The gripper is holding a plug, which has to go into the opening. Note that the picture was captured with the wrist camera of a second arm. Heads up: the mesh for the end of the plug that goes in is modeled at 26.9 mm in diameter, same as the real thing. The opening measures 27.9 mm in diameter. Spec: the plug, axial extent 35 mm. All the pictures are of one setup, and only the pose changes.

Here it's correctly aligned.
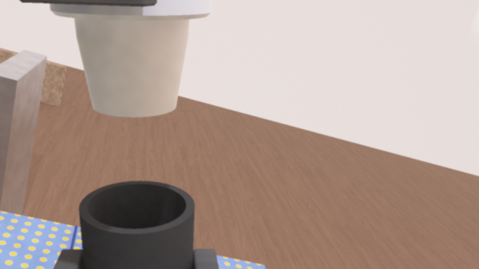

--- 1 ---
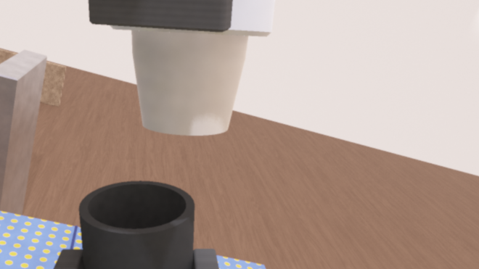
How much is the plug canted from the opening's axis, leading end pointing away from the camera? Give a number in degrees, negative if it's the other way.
-6

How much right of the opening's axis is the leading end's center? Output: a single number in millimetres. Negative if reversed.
12.8

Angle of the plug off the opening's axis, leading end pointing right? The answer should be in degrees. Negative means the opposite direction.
-2

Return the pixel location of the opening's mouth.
(137, 204)

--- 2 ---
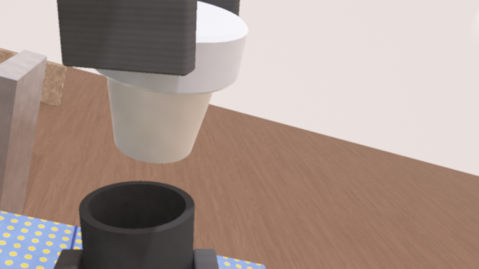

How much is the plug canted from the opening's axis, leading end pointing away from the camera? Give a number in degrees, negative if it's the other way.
10

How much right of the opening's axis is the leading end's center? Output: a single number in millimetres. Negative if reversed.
4.8

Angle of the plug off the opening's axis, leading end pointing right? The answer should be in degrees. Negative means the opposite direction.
-6

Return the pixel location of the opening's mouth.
(137, 204)

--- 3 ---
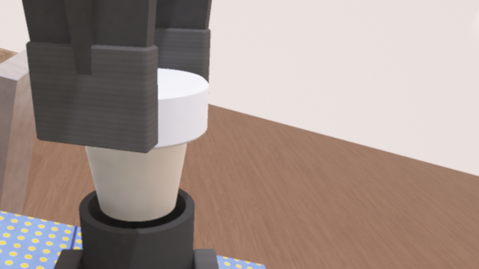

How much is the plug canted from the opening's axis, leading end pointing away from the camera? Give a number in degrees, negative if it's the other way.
-1

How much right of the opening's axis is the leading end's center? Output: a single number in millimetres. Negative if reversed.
0.2

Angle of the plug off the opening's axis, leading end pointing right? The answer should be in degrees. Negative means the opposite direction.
0

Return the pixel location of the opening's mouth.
(137, 204)

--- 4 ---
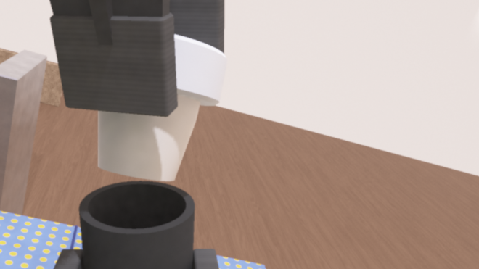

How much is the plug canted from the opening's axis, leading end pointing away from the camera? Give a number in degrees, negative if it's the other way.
-17

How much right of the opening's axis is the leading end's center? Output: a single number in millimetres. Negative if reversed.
0.0

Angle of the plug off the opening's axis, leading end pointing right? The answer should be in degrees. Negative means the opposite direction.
-12

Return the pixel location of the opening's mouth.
(137, 204)

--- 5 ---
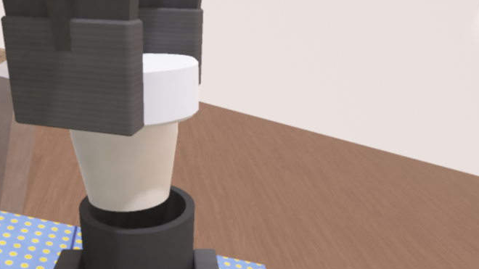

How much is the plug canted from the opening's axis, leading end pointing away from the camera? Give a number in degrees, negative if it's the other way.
-4

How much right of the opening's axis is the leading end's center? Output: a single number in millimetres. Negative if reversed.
-2.2

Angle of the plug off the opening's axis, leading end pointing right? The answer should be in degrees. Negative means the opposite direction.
2

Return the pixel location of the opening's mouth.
(137, 204)

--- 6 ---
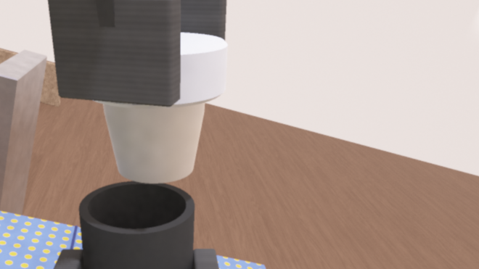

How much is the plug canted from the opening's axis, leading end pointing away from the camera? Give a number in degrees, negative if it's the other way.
0

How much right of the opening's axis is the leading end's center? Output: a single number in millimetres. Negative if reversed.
5.4

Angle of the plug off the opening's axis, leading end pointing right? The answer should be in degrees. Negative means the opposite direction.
1

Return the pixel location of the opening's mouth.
(137, 204)

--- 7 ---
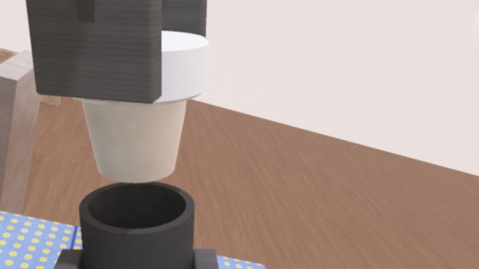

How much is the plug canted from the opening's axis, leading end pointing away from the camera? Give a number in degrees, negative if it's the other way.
0

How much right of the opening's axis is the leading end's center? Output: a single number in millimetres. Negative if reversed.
0.0

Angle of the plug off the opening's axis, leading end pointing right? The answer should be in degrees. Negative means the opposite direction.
0

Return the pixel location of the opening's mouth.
(137, 204)
